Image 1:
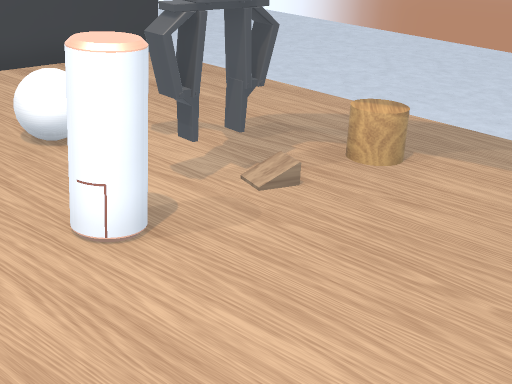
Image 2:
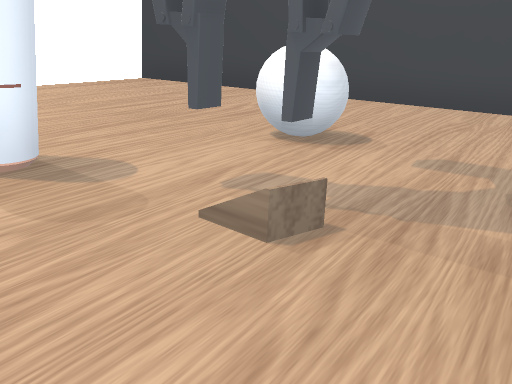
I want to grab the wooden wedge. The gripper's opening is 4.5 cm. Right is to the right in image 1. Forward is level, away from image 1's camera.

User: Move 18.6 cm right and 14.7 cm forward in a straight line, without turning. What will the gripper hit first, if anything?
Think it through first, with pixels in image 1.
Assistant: Path of the gripper's tip: (211, 133) to (403, 102)
Height above the table: 3.7 cm to 3.7 cm
After 12.6 cm, a finger hits the wooden cylinder at (353, 100).
Answer: The wooden cylinder
